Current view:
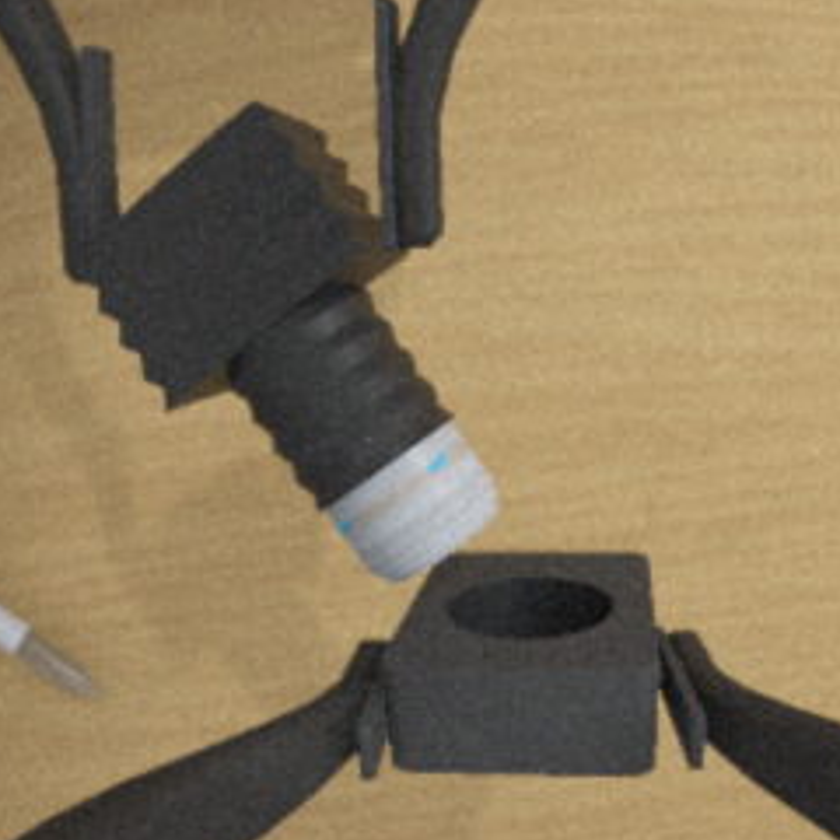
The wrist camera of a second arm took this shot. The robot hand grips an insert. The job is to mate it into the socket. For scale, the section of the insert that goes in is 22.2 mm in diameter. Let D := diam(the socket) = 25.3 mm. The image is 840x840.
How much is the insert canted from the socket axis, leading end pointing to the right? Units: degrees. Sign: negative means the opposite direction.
32
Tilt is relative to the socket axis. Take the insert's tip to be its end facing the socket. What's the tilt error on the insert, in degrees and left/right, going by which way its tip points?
32° right
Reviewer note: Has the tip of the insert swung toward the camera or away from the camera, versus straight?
The tip has swung 7° toward the camera.
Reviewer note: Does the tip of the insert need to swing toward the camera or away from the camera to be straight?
The tip needs to swing 7° away from the camera.
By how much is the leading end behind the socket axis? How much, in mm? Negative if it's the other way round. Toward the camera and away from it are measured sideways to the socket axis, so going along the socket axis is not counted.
-0.7
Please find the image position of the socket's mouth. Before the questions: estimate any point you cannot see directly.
(530, 605)
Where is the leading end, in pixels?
(444, 546)
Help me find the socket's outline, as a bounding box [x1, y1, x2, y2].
[446, 577, 614, 639]
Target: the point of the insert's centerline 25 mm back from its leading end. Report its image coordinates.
(344, 404)
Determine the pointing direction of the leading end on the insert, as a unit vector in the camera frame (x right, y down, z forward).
[0.55, 0.80, 0.25]
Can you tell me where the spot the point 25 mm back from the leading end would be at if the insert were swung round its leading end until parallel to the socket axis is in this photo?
(434, 373)
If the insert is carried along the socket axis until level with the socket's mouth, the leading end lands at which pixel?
(448, 611)
